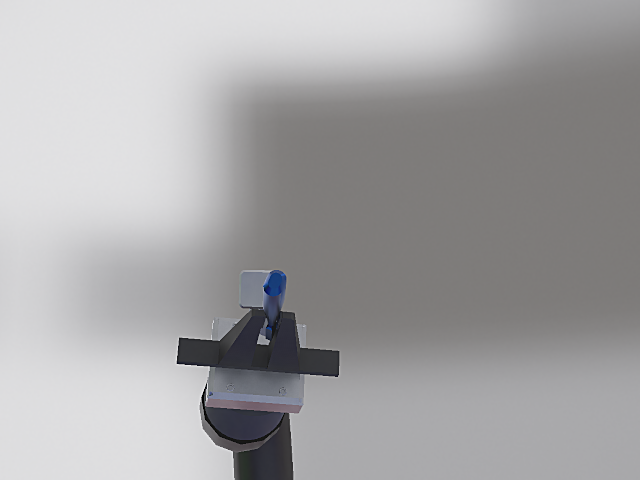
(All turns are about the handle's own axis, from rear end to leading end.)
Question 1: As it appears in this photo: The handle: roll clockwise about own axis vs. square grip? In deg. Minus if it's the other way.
20
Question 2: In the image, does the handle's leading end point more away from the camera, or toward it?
toward
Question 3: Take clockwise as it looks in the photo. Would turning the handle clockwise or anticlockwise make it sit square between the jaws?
anticlockwise
